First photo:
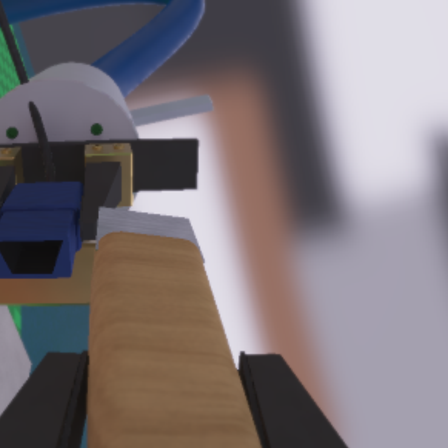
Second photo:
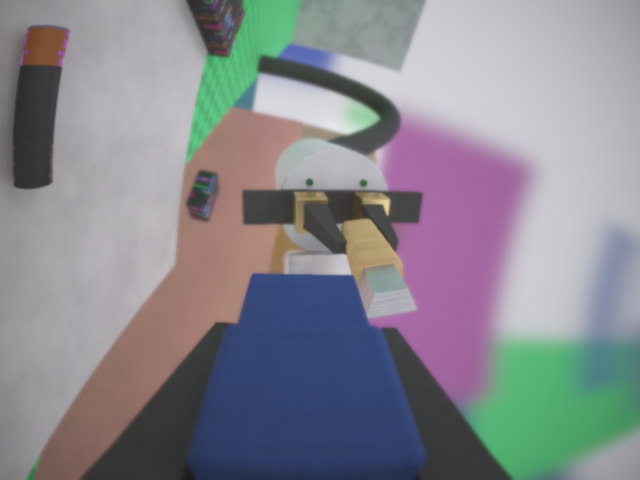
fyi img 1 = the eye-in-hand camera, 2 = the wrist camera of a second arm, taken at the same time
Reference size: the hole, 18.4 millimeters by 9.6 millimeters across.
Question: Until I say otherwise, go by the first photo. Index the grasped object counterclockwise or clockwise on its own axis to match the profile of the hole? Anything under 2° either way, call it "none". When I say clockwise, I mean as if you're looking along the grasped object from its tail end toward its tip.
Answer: Counterclockwise
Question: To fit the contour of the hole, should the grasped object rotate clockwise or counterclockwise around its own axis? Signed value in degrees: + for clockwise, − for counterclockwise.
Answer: -9
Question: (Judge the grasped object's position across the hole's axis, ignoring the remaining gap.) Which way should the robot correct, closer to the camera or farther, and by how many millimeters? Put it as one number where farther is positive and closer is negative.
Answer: +22 mm
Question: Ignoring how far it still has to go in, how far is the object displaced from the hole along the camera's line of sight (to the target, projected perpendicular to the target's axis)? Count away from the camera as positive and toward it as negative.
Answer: -22 mm
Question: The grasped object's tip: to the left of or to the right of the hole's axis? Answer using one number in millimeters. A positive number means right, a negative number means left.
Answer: +24
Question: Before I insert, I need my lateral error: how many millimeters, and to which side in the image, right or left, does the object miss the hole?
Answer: 24 mm, right
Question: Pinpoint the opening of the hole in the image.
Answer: [30, 257]
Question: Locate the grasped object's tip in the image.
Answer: [140, 232]
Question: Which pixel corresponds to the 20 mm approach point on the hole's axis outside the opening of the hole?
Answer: [16, 297]
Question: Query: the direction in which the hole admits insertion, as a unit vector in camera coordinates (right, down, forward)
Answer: [-0.10, -0.34, 0.93]
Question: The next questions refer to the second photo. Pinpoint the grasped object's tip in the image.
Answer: [391, 303]
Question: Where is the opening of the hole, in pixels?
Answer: [302, 300]
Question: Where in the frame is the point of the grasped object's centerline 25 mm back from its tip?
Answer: [374, 267]
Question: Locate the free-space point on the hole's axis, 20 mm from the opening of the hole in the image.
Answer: [301, 259]
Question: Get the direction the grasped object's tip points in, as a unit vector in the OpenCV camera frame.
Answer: [0.04, 0.34, -0.94]
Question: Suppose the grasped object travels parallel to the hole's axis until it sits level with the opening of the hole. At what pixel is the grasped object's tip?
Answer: [413, 352]
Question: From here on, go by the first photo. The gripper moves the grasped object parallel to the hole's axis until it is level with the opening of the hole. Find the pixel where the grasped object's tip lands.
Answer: [136, 195]
